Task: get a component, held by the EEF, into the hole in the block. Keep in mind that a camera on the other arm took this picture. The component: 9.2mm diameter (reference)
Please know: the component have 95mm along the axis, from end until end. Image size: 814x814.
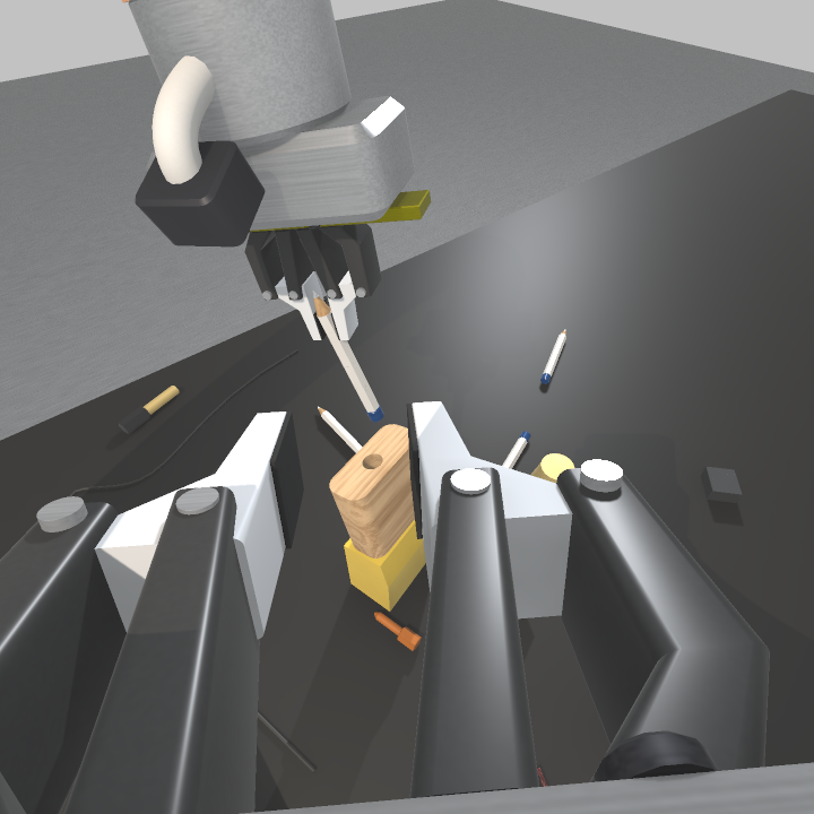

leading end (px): (377, 417)
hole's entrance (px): (372, 461)
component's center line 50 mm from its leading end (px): (347, 358)
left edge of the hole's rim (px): (362, 464)
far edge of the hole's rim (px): (370, 454)
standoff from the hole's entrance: 31.3 mm
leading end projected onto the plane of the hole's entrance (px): (387, 452)
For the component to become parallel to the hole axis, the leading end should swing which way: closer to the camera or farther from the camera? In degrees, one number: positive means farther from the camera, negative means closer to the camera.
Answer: -3
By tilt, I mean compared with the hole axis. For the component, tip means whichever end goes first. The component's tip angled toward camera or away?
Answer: away
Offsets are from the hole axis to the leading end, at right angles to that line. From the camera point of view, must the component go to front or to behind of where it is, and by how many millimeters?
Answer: To front, 3.7 mm
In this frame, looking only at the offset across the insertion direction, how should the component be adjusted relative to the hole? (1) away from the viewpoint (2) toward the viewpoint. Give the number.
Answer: 2
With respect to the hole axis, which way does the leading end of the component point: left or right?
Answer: right
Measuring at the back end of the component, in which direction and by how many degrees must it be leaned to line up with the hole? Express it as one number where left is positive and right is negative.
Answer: -8°
